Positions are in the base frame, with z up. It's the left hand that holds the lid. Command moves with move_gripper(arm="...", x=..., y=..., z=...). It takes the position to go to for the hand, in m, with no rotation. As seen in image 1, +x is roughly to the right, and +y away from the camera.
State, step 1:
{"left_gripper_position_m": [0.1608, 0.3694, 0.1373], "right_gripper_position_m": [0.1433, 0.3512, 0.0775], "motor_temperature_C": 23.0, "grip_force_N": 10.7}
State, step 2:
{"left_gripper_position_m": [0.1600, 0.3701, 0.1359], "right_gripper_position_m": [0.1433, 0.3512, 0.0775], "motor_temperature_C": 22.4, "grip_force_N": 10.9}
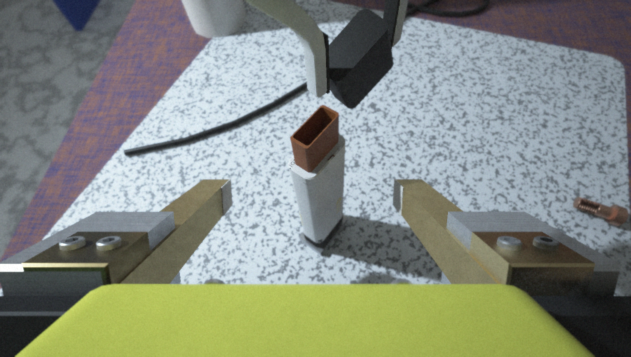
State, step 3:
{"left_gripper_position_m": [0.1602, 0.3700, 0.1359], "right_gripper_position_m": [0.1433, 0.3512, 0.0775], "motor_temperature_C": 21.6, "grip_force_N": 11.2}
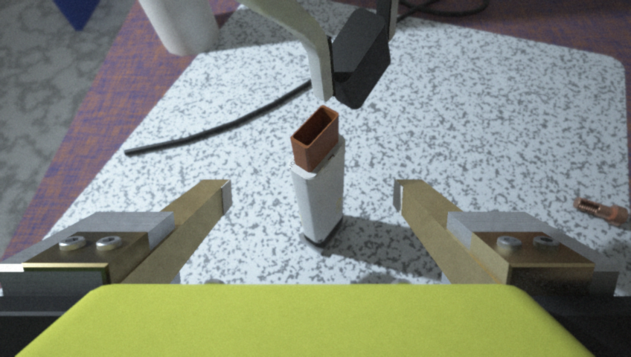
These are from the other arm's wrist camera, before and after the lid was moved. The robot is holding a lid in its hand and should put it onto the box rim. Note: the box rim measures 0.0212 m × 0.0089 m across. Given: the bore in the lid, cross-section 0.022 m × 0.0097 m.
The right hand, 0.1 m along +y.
move_gripper(arm="right", x=0.1433, y=0.4512, z=0.0775)
